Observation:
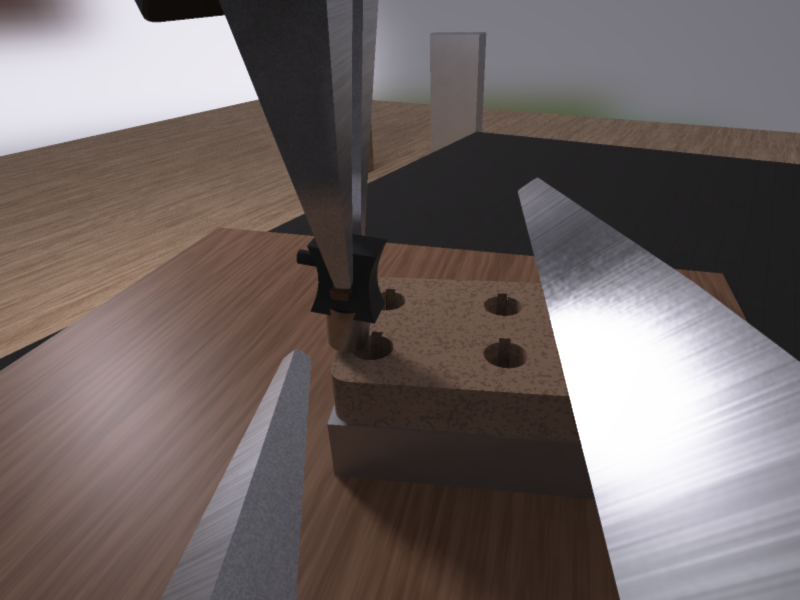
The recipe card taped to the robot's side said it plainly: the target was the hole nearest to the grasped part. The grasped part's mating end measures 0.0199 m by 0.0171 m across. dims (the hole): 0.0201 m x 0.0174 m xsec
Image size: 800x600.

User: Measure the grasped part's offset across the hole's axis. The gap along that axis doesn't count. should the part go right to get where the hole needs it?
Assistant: yes

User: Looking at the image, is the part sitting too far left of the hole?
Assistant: Yes

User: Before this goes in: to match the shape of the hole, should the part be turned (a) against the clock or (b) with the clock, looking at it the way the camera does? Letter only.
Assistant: a

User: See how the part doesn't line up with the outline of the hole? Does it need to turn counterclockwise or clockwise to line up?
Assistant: counterclockwise

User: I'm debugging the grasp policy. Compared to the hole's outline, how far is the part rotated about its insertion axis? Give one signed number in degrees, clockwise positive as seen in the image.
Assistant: 6°

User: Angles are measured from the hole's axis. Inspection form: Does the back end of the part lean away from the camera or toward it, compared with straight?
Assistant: The back end leans 3° toward the camera.

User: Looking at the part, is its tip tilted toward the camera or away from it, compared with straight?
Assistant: away

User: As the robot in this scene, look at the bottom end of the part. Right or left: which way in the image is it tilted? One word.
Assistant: left

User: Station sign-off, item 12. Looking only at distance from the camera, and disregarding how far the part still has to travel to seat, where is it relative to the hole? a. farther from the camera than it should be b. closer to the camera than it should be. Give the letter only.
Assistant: a
